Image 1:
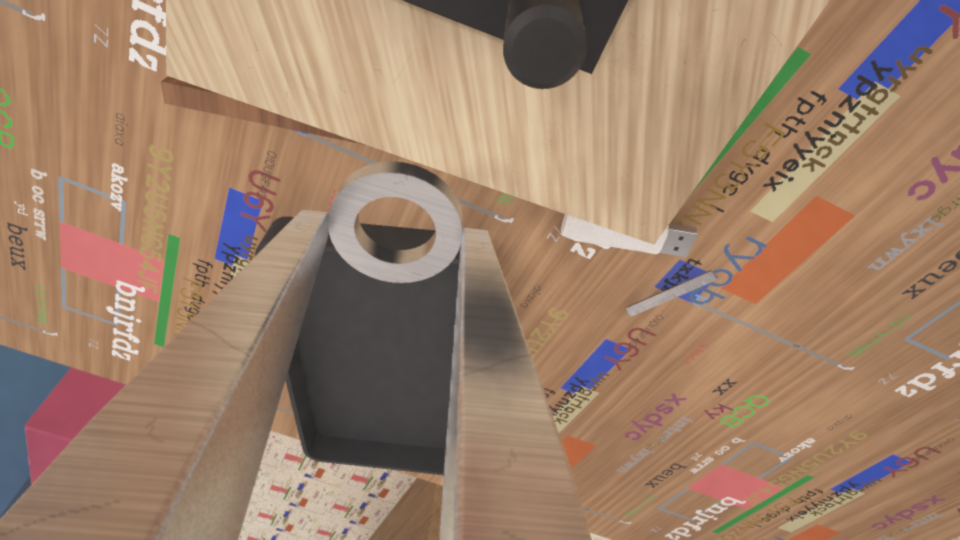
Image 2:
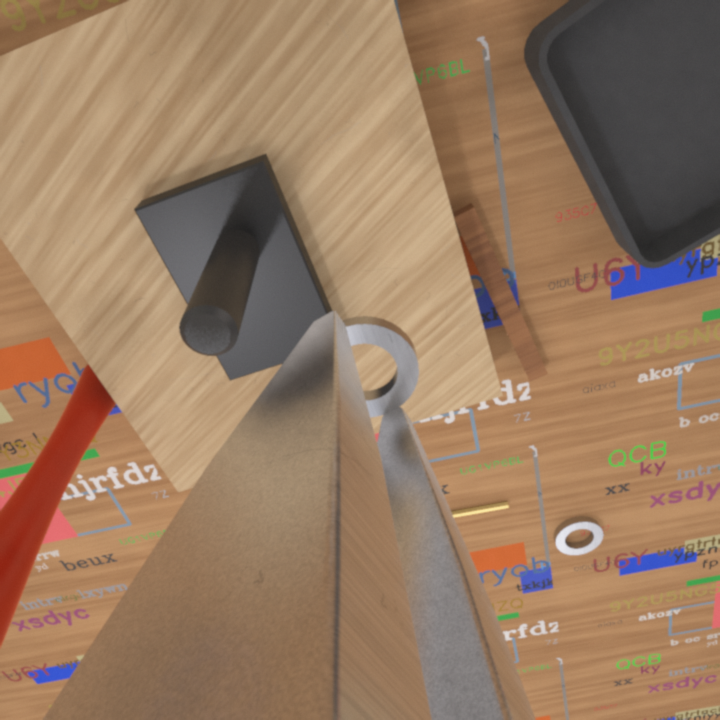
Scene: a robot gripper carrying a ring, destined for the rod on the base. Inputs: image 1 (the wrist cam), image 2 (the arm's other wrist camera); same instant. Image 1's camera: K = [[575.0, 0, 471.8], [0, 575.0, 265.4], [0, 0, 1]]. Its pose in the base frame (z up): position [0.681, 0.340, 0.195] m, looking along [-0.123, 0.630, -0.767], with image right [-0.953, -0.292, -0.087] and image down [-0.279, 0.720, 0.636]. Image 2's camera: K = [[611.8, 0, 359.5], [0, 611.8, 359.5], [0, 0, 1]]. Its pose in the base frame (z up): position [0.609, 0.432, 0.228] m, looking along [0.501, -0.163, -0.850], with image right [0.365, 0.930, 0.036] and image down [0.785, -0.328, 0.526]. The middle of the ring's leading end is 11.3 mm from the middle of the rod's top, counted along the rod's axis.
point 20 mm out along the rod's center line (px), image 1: (545, 99)
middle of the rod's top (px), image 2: (207, 334)
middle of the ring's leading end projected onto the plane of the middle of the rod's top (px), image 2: (362, 340)
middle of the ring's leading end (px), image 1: (398, 218)
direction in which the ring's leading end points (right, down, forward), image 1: [0.02, -0.63, 0.78]
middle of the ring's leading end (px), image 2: (364, 363)
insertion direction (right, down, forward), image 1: [0.09, -0.64, 0.77]

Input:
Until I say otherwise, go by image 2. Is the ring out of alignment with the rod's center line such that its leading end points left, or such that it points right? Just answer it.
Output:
right

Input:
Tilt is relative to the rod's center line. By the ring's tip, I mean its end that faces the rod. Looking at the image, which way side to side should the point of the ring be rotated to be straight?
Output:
Left
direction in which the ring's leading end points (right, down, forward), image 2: [0.02, -0.49, 0.87]
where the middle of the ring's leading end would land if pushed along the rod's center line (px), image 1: (408, 187)

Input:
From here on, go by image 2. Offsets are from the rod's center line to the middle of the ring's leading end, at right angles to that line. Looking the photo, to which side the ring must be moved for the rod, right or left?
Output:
Left

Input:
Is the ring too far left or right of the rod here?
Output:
right

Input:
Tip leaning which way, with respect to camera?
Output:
Away from the camera.

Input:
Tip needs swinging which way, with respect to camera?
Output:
Toward the camera.
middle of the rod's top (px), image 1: (544, 52)

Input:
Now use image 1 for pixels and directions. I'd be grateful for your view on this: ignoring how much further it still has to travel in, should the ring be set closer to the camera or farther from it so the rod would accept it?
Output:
closer

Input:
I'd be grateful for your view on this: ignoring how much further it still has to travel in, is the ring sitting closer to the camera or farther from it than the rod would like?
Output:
farther
